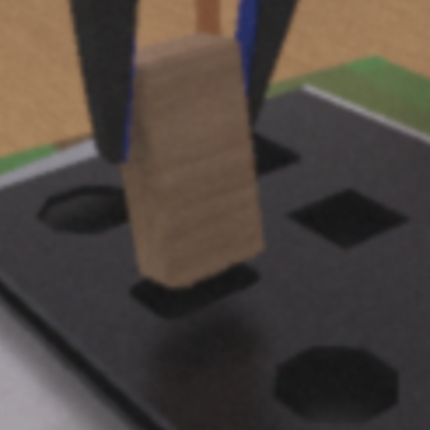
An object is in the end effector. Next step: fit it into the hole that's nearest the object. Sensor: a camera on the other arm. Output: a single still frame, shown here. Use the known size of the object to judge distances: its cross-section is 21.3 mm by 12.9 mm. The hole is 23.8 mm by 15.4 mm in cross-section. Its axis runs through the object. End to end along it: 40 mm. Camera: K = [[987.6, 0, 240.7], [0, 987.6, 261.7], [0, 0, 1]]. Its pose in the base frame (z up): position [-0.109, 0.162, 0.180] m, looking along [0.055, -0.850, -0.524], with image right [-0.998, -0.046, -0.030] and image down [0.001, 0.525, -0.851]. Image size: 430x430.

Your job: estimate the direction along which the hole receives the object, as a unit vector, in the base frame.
[0.00, 0.00, -1.00]
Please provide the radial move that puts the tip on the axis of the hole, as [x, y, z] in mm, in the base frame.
[2.4, -6.4, 0.0]
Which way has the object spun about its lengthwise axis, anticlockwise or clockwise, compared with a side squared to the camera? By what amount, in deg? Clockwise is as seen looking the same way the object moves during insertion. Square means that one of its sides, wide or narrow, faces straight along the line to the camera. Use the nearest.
Anticlockwise, 33 deg
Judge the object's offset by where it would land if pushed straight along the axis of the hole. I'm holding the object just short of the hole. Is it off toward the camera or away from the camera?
It's off toward the camera.
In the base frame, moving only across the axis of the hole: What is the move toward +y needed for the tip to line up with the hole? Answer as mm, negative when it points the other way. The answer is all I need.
-6.4
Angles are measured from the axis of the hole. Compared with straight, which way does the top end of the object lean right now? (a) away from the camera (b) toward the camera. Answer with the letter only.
a
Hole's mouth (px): [195, 283]
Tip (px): [202, 263]
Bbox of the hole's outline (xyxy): [121, 247, 268, 324]
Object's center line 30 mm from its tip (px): [178, 103]
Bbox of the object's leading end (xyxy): [141, 238, 263, 290]
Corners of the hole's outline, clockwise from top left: [121, 288], [220, 247], [268, 278], [166, 324]
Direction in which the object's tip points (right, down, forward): [0.12, 0.91, 0.40]
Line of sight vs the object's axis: 66 deg
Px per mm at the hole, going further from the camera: 2.8
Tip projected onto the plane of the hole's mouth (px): [205, 302]
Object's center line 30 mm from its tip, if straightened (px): [193, 109]
